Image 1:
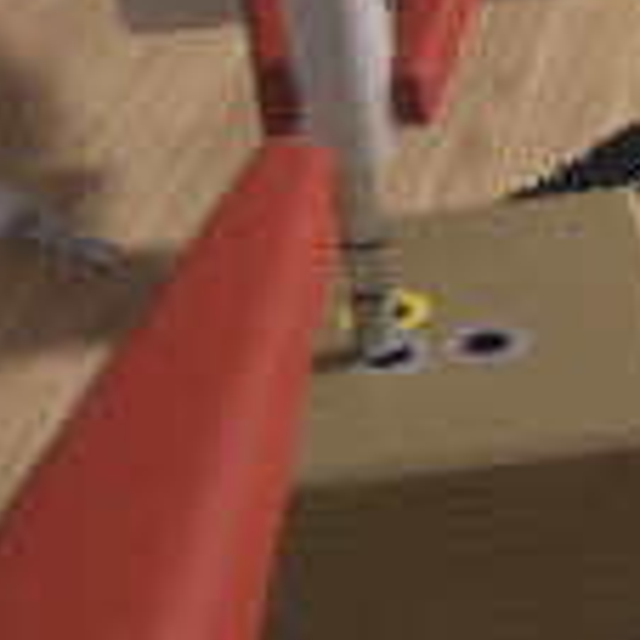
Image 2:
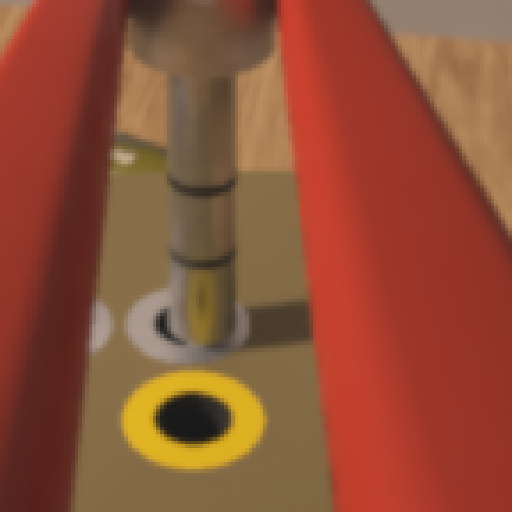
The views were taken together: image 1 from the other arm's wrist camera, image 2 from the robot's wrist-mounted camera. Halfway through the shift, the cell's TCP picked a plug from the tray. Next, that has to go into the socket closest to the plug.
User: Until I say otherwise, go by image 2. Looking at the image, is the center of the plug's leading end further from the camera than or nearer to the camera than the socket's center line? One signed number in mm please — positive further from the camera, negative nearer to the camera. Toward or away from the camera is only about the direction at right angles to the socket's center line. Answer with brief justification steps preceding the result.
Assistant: Image 2: leading end at [202, 332], socket at [187, 323]
Image 1: leading end at [378, 350], socket at [388, 355]
Let g be the gap along the axis, d the offset away from image 2's camera, and s the offset to the right in image 2
s ≈ 1.4 mm
In image 2 it looks -0.7 mm out along the axis: 0.81 g + 0.59 d = -0.7
In image 1 it looks 0.9 mm out along the axis: 0.89 g - 0.46 d + 0.04 s = 0.9
Solving: g = 0.2 mm, d = -1.5 mm
=> -1.5
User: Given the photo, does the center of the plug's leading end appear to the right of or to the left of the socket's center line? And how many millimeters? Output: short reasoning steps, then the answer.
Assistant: Leading end at [202, 332], socket at [187, 323]
Gap along the axis ≈ 0.2 mm
Pushed straight in, it lands at [202, 333]
Its miss has a component of 14.7 px to the right
Scale that way ≈ 10.48 px/mm
Offset = 14.7 / 10.48 = 1.4 mm
=> right, 1.4 mm
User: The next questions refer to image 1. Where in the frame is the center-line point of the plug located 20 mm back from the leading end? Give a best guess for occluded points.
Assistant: [360, 217]
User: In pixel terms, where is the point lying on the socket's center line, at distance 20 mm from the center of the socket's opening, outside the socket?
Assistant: [369, 221]
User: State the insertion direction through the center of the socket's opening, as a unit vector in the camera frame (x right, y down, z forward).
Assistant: [0.10, 0.94, 0.31]
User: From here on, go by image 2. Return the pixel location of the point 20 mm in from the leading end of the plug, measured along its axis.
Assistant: [202, 144]
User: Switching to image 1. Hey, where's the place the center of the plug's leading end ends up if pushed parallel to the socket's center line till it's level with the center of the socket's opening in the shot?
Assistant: [378, 351]
